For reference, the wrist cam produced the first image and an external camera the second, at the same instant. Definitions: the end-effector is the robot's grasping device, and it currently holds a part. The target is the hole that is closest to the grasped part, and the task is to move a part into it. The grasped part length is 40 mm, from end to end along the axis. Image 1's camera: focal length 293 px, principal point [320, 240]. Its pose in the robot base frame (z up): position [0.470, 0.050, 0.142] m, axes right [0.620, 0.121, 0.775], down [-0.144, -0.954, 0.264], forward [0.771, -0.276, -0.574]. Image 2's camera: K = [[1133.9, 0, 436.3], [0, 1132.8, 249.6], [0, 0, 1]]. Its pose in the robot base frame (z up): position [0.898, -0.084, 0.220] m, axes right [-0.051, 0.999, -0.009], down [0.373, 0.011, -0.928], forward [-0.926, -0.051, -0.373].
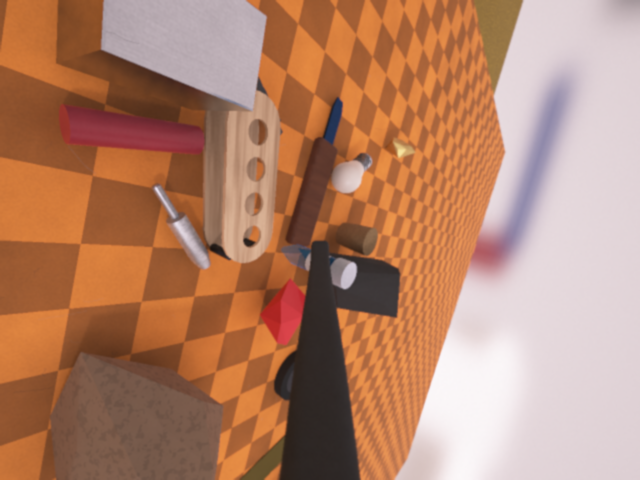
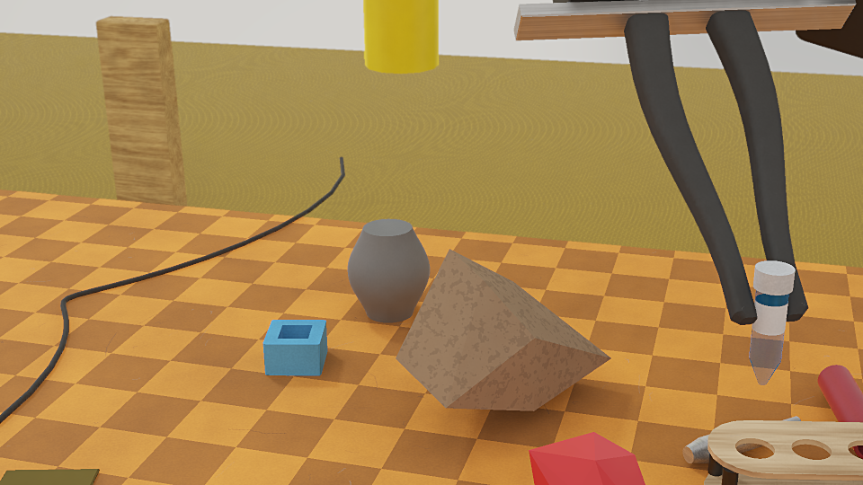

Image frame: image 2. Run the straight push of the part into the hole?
Yes. It's lined up and straight, so guide it straight in.
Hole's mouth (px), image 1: [252, 236]
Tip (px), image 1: [282, 249]
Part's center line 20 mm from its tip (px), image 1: [312, 261]
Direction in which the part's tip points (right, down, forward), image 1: [-0.77, -0.26, 0.58]
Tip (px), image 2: [762, 383]
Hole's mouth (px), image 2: [755, 448]
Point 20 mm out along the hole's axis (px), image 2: [761, 394]
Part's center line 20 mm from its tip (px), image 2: [768, 327]
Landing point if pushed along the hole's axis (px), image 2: [755, 448]
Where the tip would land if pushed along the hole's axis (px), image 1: [252, 236]
